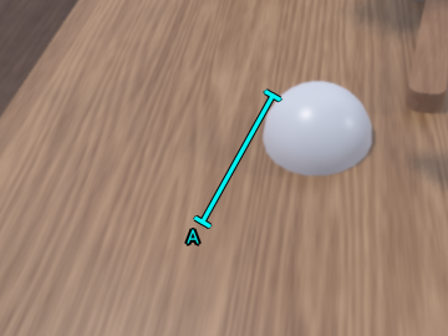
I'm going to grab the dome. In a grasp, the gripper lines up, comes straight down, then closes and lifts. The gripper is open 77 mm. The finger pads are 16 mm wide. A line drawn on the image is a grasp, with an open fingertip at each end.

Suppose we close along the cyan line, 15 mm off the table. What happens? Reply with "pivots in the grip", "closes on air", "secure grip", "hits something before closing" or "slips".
hits something before closing
